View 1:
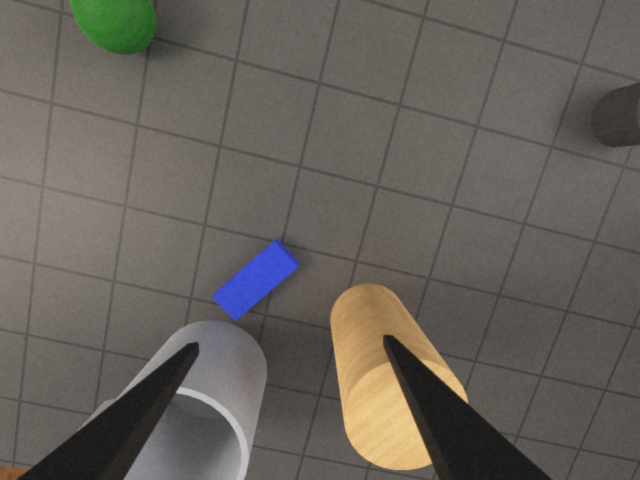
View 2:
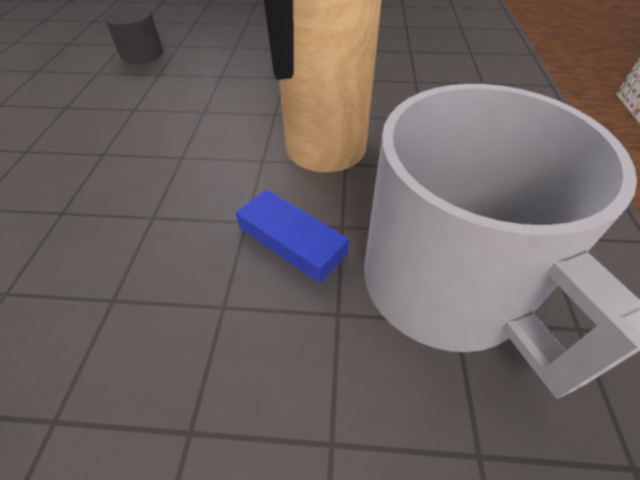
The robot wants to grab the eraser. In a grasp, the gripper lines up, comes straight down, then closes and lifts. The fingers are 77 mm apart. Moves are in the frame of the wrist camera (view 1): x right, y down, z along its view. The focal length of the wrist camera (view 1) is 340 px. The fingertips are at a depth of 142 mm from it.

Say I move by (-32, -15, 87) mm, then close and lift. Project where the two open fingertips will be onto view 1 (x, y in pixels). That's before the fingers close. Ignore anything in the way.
(197, 284) and (312, 280)

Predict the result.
It's held firmly, and lifts cleanly.

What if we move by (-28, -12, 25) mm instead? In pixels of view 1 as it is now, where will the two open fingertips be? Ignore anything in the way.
(161, 306) and (318, 300)

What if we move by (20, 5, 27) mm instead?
(258, 340) and (412, 334)

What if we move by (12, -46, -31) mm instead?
(201, 236) and (436, 228)

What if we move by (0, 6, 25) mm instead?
(217, 343) and (373, 336)
